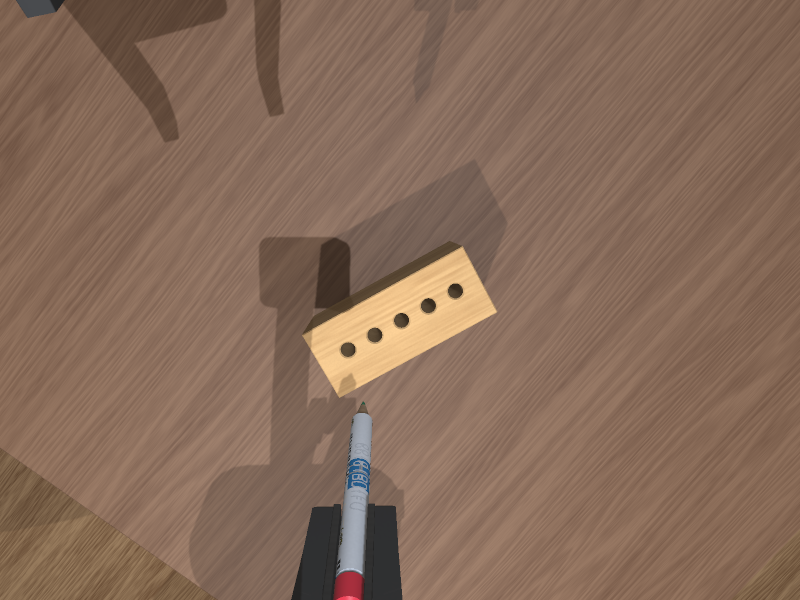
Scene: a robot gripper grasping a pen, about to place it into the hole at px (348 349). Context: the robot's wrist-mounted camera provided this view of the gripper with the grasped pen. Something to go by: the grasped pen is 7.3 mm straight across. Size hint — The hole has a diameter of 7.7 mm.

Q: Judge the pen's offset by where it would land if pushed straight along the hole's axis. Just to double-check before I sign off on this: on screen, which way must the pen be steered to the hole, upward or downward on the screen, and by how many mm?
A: Downward, 1.0 mm

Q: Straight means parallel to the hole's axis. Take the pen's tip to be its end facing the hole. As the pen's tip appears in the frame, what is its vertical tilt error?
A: Tip tilted up

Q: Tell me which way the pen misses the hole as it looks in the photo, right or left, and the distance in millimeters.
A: Right, 10.2 millimeters

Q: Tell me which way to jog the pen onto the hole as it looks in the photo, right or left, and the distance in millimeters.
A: Left, 10.2 millimeters
